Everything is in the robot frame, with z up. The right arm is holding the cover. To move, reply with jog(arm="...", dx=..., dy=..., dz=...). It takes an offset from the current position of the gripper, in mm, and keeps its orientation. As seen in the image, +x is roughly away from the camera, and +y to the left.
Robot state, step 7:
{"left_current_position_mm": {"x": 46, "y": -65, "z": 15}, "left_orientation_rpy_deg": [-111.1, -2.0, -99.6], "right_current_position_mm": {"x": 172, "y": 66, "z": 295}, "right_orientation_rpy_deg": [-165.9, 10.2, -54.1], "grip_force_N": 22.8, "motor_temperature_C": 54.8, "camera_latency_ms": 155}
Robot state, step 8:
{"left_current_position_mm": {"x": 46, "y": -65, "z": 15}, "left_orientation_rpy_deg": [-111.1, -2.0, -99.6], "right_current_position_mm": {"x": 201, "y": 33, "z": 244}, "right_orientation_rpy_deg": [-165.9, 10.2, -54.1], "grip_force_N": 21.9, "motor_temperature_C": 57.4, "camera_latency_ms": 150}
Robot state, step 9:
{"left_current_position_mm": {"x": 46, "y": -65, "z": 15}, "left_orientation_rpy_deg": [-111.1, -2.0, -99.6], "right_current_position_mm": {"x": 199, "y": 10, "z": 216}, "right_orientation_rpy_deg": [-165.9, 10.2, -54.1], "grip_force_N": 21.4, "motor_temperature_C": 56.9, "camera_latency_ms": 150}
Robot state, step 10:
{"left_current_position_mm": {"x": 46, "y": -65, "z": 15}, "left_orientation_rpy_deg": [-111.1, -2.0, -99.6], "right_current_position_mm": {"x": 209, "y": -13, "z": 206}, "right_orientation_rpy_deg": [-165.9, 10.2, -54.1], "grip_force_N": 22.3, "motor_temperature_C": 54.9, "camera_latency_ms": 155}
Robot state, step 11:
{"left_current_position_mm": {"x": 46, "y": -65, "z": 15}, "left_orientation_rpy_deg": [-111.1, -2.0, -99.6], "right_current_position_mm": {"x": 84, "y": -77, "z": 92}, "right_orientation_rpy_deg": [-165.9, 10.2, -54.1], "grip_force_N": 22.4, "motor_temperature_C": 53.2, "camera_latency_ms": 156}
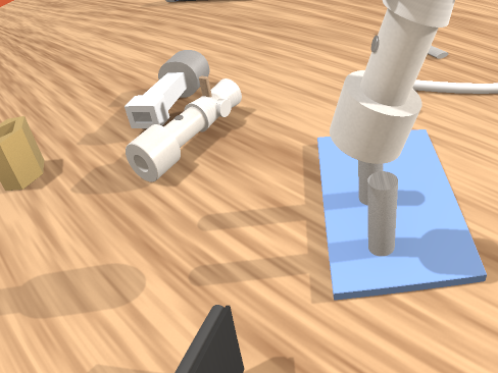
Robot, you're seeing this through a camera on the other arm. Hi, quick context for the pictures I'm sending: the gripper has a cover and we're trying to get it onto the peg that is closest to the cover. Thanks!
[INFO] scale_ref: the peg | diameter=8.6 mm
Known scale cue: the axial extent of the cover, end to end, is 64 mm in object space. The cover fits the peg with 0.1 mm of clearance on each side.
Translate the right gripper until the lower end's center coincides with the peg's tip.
jog(arm="right", dx=0, dy=-5, dz=-15)

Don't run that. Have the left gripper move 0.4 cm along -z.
jog(arm="left", dx=0, dy=0, dz=-4)
